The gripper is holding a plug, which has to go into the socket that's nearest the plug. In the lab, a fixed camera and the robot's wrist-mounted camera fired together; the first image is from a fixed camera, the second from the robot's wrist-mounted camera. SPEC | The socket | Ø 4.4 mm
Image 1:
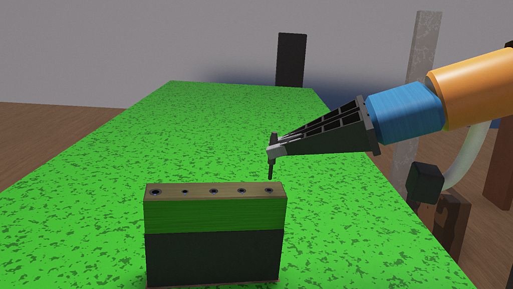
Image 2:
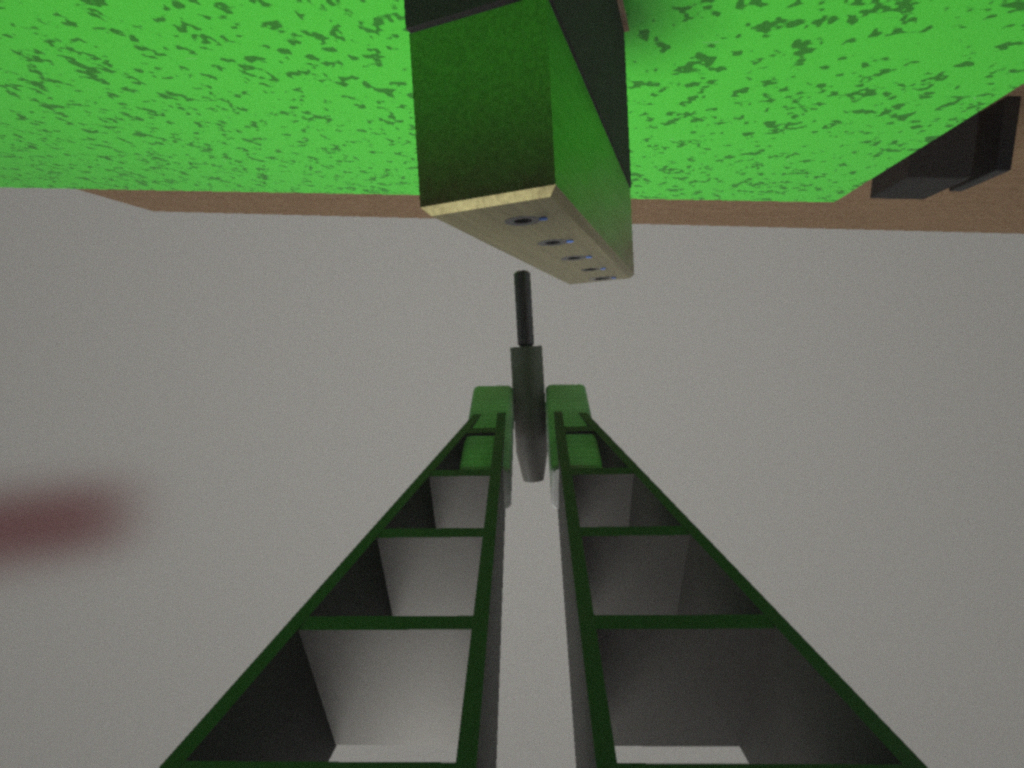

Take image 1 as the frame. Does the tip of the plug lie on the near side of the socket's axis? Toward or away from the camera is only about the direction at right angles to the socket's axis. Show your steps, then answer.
Image 1: tip at (269, 179), socket at (269, 190)
Image 2: tip at (521, 271), socket at (522, 220)
Let g be the gap along the axis, d the offset away from image 1's camera, and s the offset to the right in image 1
s ≈ -0.3 mm
In image 1 it looks 10.5 mm out along the axis: 0.86 g + 0.52 d = 10.5
In image 2 it looks -0.9 mm across the axis (right is positive): -1.0 d - 0.08 s = -0.9
Solving: g = 11.7 mm, d = 0.9 mm
Final answer: no
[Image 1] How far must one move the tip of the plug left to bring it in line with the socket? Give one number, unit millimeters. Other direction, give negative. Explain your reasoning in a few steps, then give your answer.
Tip at (269, 179), socket at (269, 190)
Gap along the axis ≈ 11.7 mm
Pushed straight in, it lands at (268, 189)
Its miss has a component of 0.3 px left
Scale that way ≈ 1.01 px/mm
Offset = 0.3 / 1.01 = 0.3 mm
Final answer: -0.3
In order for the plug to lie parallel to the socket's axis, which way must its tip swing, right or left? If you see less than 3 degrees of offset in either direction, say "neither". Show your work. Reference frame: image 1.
Tip at (269, 179)
50 mm back along its center line: (274, 132)
If it were straight, that would be at (274, 132)
The difference has a component of 0.0 px right
At about 1.08 px/mm, that's 0.0 / 1.08 = 0.0 mm
Its rear end leans asin(0.0 / 50) = 0° that way
Final answer: neither
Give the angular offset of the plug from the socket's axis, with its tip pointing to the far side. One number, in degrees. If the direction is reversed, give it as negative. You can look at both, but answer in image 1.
0
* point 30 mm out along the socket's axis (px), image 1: (271, 163)
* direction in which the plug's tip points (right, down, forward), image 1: [-0.08, 0.90, 0.42]
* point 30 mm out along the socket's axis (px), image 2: (530, 347)
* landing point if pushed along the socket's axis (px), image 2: (519, 221)
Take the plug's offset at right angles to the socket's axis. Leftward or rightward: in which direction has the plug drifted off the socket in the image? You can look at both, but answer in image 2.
Leftward
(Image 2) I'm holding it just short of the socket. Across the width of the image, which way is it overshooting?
To the left.
